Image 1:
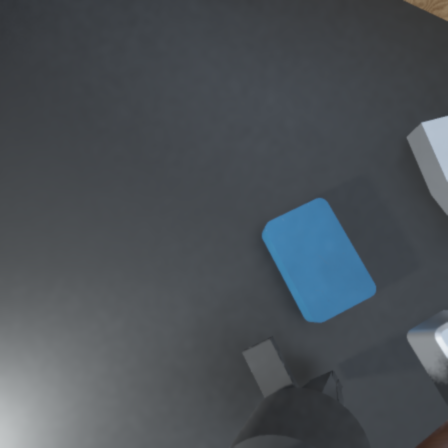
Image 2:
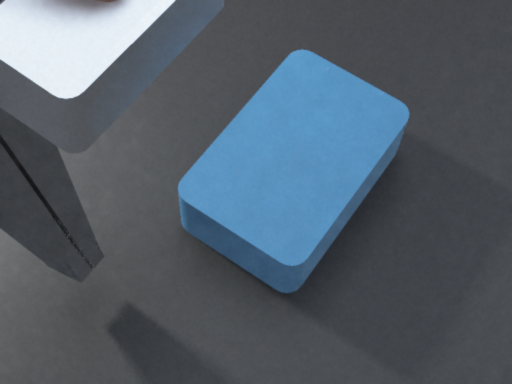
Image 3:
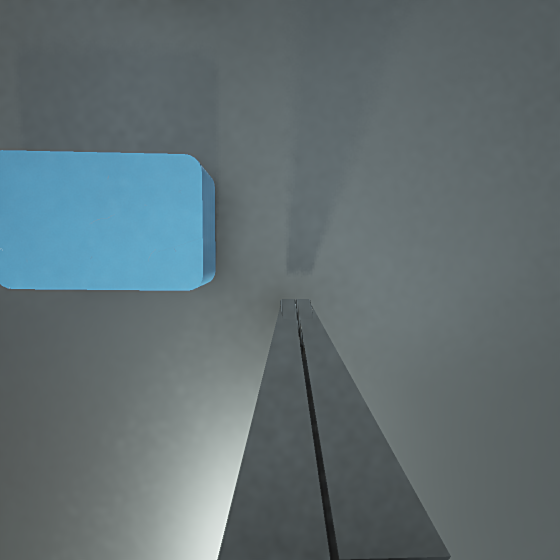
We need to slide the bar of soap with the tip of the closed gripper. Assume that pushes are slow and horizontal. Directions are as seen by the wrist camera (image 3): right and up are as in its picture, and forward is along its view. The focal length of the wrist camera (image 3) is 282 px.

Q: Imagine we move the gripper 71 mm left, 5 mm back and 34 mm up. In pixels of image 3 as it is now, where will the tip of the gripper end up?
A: [139, 243]

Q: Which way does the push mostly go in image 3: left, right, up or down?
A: left

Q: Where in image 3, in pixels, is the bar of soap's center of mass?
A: [114, 225]

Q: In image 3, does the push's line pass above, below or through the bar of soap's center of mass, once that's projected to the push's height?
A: Through it

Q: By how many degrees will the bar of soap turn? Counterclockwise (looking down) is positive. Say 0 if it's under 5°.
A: 0

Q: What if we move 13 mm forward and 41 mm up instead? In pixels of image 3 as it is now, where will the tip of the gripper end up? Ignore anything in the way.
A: [293, 234]

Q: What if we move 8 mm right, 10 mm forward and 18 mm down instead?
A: [310, 349]

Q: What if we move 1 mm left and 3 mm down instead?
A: [293, 323]

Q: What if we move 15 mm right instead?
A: [326, 316]
